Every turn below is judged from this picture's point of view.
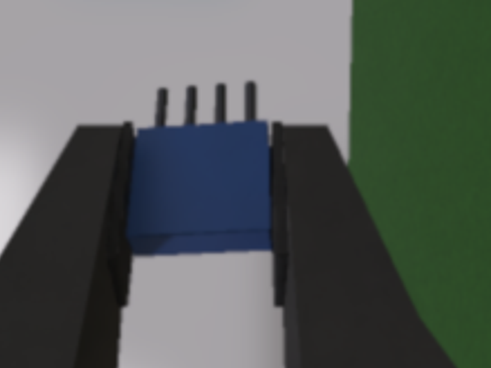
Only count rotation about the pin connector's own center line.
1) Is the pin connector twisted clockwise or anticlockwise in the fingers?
anticlockwise
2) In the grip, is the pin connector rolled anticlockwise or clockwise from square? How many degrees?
anticlockwise, 5.9 deg
